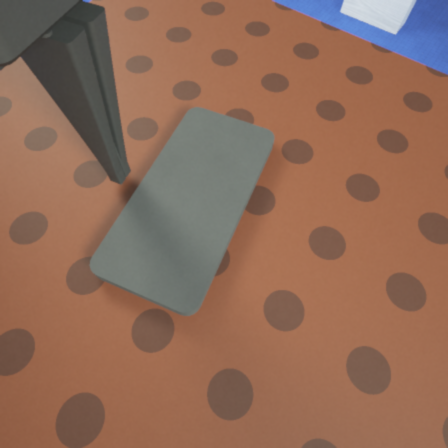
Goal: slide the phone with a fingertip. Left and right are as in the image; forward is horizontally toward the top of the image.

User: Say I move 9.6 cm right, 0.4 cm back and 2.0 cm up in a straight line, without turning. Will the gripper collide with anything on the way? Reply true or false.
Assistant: true
